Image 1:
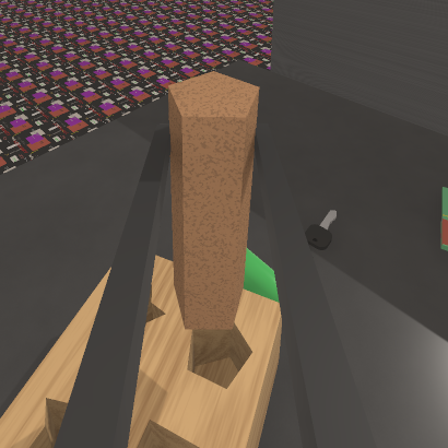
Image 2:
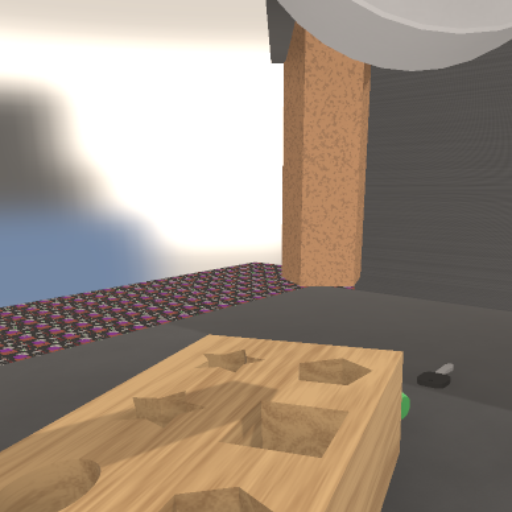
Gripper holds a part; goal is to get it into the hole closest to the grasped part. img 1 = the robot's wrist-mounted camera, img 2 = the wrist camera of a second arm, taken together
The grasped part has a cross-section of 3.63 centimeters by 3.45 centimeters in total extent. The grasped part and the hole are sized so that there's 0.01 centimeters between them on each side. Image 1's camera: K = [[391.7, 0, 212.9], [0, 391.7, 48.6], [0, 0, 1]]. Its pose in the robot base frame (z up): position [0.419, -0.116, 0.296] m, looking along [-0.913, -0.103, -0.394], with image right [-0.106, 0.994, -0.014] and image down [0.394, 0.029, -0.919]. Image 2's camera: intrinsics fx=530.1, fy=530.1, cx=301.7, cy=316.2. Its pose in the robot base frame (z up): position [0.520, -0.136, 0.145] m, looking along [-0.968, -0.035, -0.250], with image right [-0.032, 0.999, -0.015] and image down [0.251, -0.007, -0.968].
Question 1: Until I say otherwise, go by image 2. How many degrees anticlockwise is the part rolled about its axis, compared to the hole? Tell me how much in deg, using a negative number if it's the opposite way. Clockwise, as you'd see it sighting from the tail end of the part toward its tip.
23

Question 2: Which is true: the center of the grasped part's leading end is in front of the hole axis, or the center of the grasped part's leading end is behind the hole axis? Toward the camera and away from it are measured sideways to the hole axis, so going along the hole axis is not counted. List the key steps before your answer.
Image 2: tip at [322, 279], hole at [331, 371]
Image 1: tip at [208, 297], hole at [217, 348]
Let g be the gap along the axis, d the offset away from image 2's camera, and s the offset to the right in image 2
s ≈ -4.1 mm
In image 2 it looks 40.8 mm out along the axis: 0.94 g + 0.35 d = 40.8
In image 1 it looks 21.0 mm out along the axis: 0.49 g + 0.86 d - 0.11 s = 21.0
Solving: g = 43.8 mm, d = -1.1 mm
=> In front

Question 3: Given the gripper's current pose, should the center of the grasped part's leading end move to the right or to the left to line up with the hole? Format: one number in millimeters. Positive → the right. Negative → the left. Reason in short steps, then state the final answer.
Tip at [322, 279], hole at [331, 371]
Gap along the axis ≈ 43.9 mm
Pushed straight in, it lands at [323, 371]
Its miss has a component of 8.8 px to the left
Scale that way ≈ 2.14 px/mm
Offset = 8.8 / 2.14 = 4.1 mm
=> 4.1

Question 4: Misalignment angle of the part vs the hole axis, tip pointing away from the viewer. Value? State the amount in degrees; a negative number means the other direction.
1

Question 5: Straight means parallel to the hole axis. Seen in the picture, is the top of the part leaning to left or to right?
right

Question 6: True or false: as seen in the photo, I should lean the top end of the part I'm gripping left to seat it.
True

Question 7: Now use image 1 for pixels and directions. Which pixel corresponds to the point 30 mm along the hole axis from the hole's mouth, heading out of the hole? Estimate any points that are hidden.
[217, 313]

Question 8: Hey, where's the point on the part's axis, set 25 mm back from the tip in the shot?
[209, 263]

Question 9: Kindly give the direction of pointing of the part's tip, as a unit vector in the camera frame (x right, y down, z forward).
[-0.02, 0.91, 0.41]

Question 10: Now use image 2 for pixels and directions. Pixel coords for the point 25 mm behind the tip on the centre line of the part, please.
[324, 222]

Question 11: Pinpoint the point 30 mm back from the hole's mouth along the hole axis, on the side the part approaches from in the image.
[331, 308]

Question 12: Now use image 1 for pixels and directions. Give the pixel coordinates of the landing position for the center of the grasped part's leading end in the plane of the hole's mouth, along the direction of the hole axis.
[210, 350]

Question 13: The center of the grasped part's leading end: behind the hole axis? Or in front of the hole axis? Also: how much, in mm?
0.6 mm in front
